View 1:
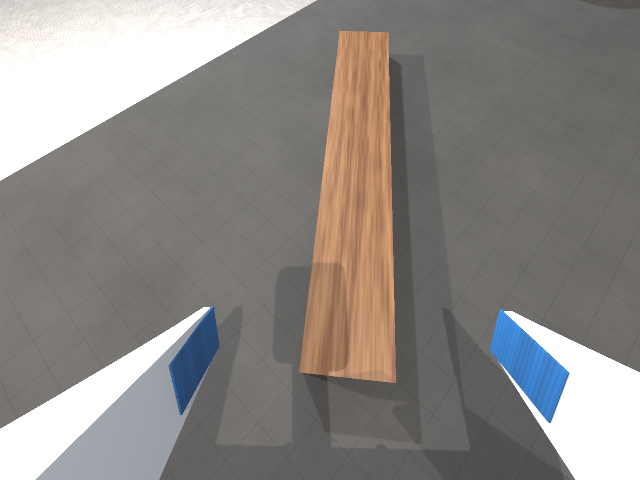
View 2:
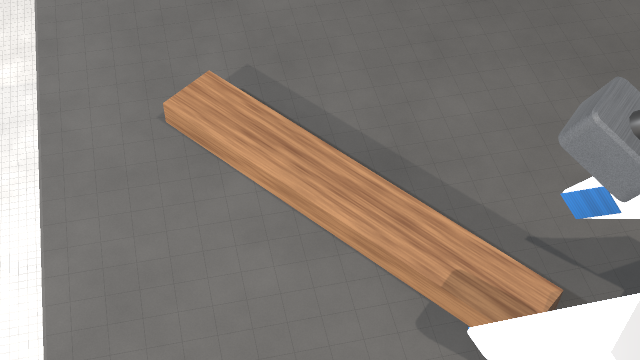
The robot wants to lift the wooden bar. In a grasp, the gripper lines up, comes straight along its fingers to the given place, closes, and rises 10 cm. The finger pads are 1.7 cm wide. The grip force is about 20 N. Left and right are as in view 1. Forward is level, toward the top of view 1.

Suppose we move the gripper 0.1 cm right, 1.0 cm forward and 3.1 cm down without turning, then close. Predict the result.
It's held firmly, and lifts cleanly.

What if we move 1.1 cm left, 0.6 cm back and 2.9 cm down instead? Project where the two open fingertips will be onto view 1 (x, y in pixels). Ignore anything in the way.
(213, 351) and (435, 354)

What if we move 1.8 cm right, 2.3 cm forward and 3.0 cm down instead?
(281, 288) and (484, 290)

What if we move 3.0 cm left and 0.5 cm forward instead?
(139, 314) and (407, 317)

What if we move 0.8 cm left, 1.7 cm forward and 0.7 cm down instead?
(210, 286) and (452, 289)
